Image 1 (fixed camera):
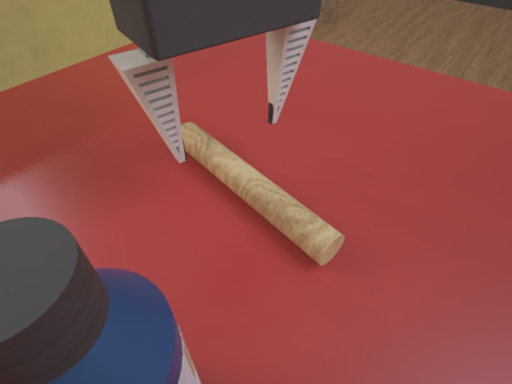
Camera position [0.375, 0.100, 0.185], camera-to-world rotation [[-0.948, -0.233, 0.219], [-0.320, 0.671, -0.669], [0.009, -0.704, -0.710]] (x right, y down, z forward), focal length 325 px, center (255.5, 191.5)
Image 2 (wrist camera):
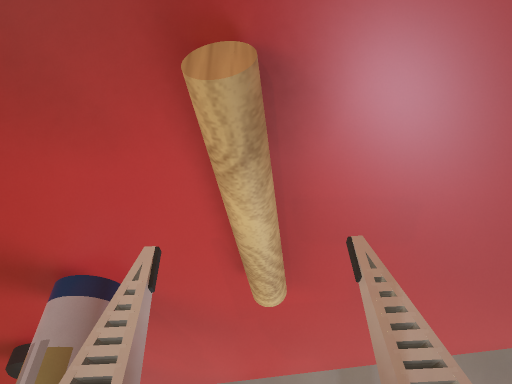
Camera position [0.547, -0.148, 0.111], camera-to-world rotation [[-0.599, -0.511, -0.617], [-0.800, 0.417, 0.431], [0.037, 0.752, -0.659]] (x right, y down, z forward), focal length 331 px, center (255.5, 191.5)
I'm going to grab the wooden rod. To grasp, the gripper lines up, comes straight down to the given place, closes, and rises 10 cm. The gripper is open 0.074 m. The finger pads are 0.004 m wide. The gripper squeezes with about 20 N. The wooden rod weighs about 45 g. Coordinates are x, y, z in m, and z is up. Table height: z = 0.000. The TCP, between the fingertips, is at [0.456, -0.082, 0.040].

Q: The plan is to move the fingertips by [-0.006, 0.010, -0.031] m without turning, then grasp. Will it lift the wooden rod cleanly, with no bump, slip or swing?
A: Yes.
